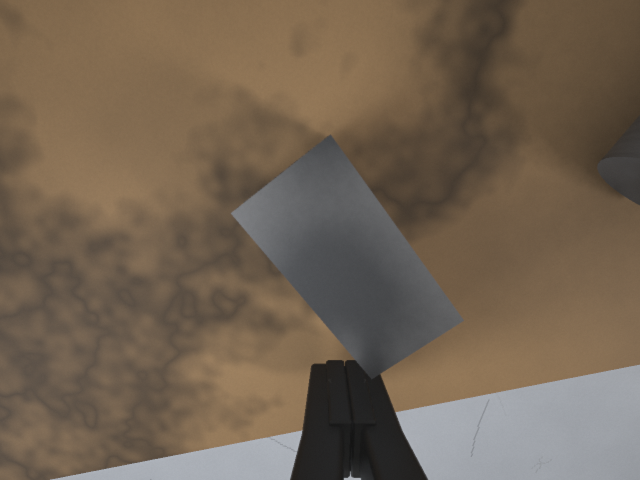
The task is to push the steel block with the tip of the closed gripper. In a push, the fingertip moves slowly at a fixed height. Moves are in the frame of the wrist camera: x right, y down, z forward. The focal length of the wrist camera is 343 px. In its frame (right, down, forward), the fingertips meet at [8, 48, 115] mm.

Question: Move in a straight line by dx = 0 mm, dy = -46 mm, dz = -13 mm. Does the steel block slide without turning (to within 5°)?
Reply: No
